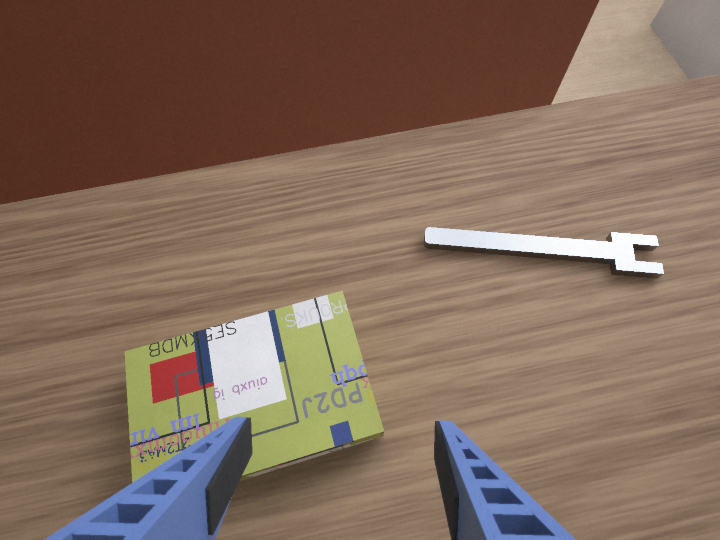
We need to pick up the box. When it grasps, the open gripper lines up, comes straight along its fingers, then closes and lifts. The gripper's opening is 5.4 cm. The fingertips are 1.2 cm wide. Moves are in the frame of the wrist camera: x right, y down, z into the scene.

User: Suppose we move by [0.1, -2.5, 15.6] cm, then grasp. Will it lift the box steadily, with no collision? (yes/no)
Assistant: no

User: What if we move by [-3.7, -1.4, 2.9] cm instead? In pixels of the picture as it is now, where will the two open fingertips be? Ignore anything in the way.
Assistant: [169, 367] and [317, 369]

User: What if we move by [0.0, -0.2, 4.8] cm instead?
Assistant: [280, 386] and [414, 388]

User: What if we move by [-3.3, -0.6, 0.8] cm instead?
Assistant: [155, 405] and [325, 408]

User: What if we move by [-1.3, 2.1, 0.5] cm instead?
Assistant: [214, 497] and [388, 502]

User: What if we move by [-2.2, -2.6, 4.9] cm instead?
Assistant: [228, 326] and [360, 328]

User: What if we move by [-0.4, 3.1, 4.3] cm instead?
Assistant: [267, 472] and [404, 476]

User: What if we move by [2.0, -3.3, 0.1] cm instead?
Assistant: [318, 323] and [500, 325]

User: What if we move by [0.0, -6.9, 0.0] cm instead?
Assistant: [252, 205] and [434, 205]
